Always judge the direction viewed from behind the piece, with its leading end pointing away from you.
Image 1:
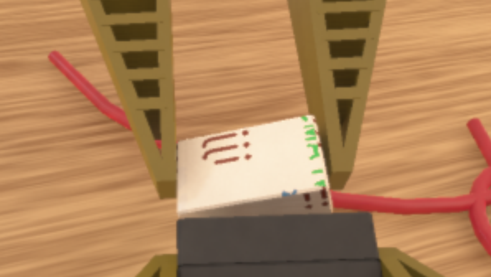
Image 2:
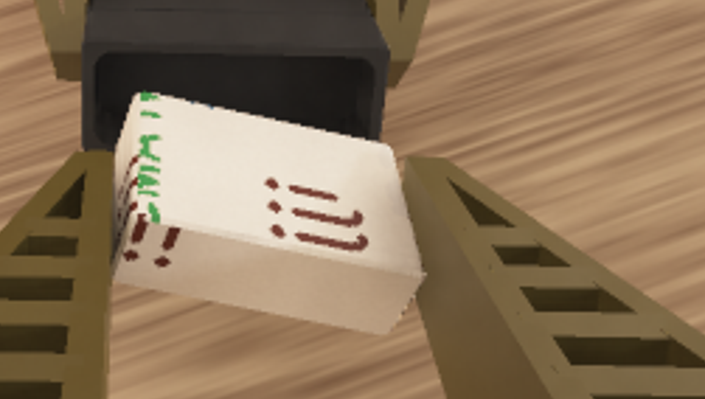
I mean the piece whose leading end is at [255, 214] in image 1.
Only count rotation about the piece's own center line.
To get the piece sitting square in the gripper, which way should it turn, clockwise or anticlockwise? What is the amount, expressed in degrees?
14° anticlockwise
